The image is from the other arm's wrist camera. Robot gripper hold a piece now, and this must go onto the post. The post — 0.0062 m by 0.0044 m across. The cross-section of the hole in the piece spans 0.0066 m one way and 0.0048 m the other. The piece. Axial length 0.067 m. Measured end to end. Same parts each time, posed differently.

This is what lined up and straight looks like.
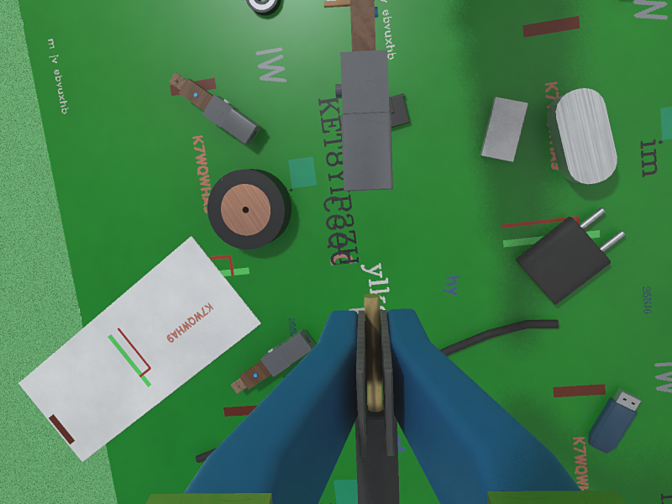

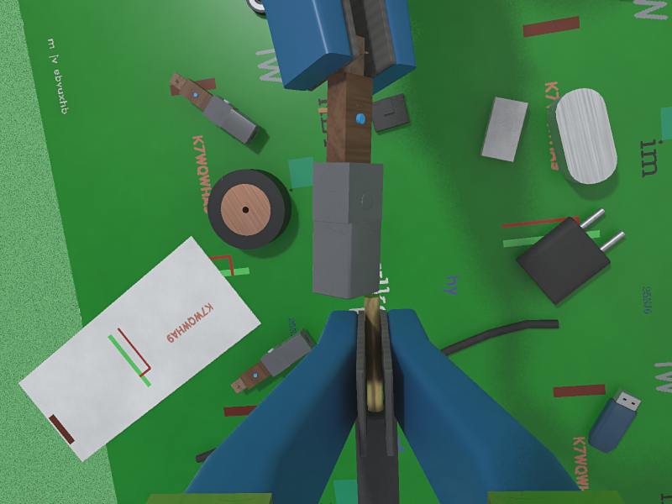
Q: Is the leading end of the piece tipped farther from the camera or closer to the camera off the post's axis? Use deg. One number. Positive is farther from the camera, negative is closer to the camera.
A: +1

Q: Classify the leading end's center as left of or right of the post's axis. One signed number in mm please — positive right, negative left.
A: -7
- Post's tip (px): (371, 295)

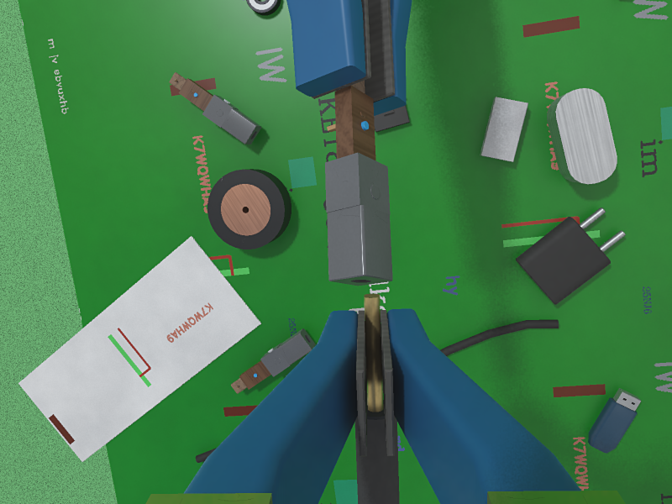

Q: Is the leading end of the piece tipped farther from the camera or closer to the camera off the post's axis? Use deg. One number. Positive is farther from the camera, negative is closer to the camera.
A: -19

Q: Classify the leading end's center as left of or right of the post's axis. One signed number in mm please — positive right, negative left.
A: -3
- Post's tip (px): (371, 295)

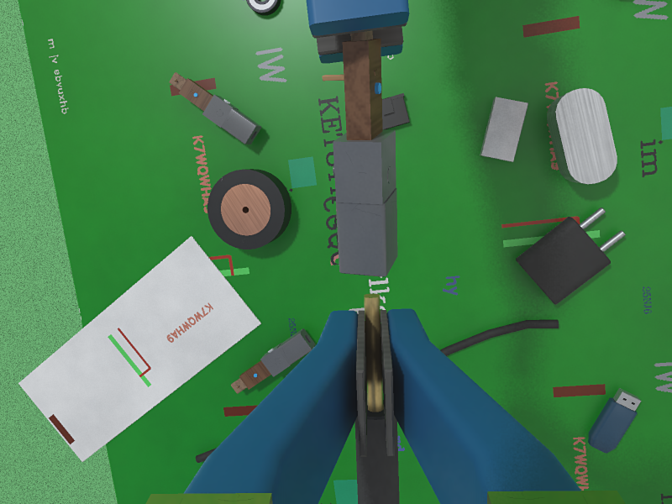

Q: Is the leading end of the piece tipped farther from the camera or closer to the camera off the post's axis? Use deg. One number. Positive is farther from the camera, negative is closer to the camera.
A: +15

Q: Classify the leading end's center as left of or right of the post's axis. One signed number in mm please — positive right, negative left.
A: 0
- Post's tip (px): (371, 295)

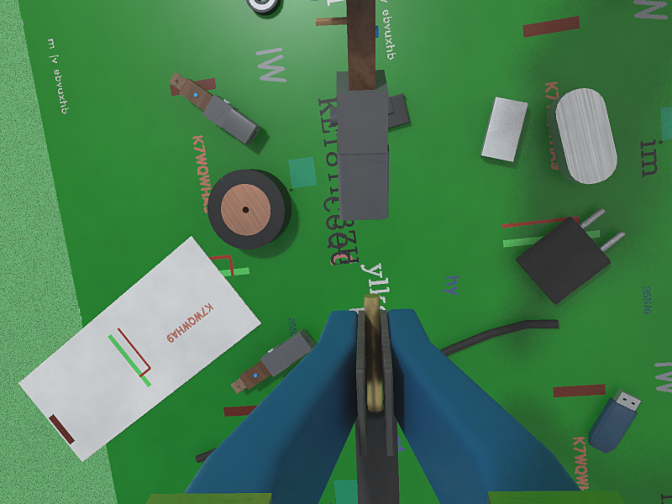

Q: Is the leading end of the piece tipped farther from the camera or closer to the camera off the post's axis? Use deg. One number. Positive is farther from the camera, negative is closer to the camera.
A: +29

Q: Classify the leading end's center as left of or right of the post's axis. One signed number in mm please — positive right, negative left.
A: -2
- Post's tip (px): (371, 295)

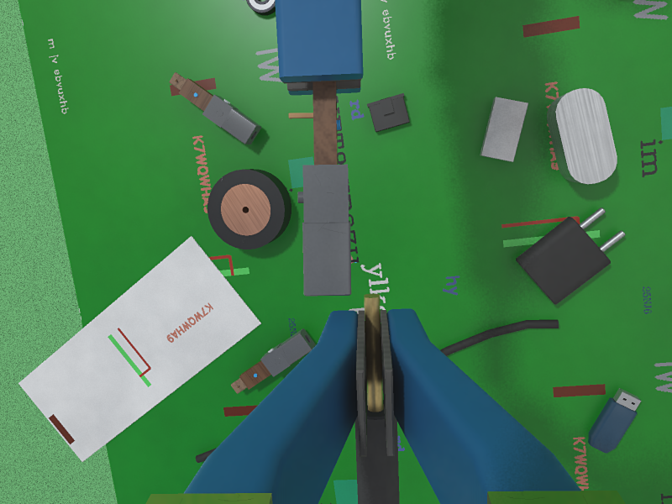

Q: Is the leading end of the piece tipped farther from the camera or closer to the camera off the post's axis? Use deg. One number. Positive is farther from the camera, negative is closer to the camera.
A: -2

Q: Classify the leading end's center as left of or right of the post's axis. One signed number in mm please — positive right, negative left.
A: -12
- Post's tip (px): (371, 295)

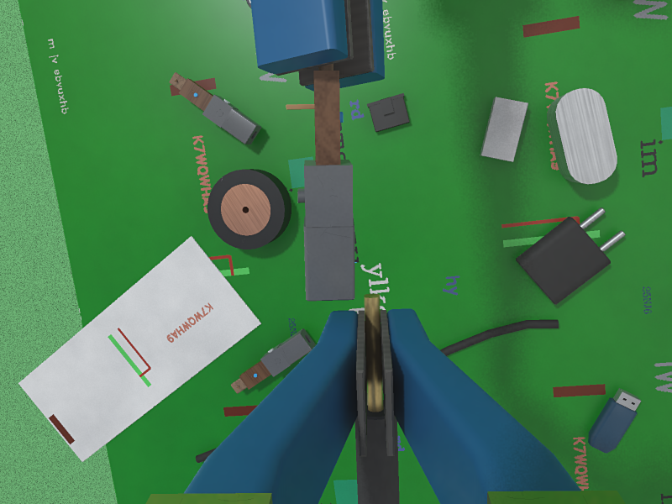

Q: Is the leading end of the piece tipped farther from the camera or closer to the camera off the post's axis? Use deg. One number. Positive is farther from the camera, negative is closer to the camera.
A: +7

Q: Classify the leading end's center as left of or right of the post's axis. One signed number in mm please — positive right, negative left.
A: -12
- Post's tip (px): (371, 295)

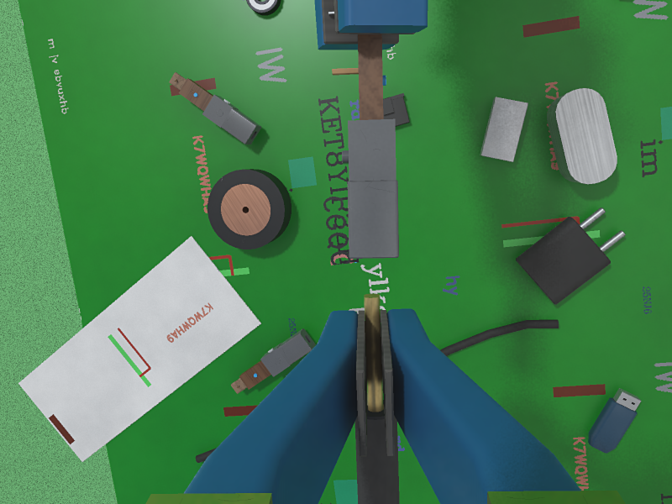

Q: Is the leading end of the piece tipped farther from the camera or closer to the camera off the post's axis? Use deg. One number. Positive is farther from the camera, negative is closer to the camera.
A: -3

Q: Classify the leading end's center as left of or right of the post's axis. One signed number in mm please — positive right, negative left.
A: +1
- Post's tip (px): (371, 295)
